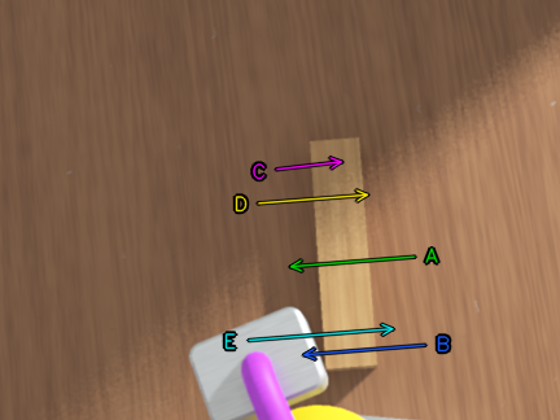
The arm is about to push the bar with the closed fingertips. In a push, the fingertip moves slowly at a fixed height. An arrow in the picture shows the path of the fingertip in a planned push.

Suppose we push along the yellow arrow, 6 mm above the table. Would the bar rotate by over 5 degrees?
Yes.
